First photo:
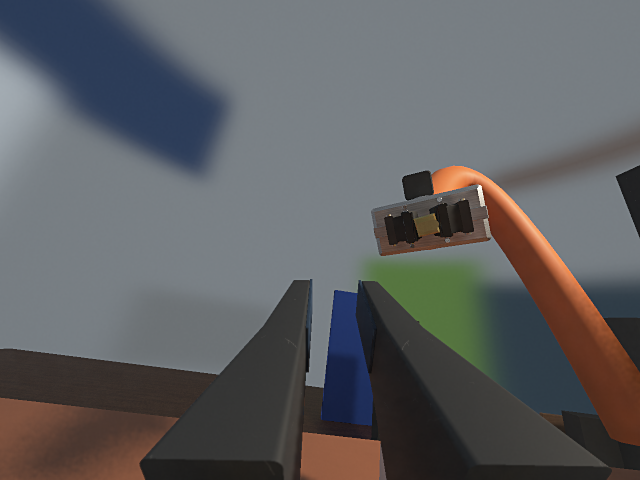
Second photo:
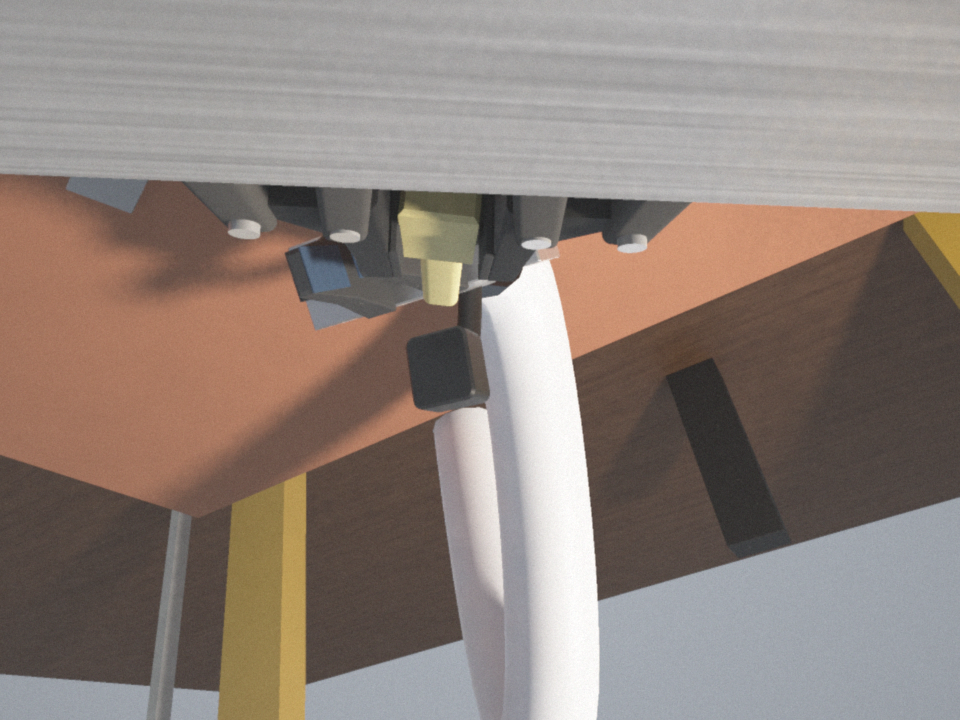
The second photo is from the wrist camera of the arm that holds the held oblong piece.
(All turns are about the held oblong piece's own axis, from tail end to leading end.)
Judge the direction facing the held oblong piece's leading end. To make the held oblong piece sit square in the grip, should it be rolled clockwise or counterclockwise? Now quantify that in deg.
Clockwise, 5°

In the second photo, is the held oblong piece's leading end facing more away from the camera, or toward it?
Away
